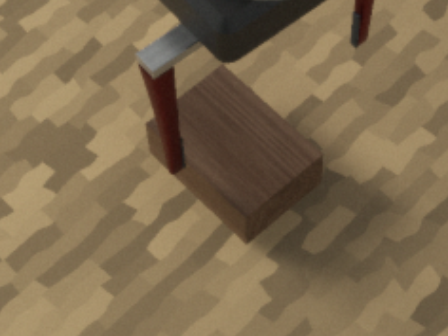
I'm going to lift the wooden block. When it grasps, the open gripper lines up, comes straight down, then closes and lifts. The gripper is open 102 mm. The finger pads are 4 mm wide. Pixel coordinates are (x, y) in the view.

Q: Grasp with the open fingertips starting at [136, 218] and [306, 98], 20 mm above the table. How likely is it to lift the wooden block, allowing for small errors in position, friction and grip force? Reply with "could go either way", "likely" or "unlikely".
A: likely
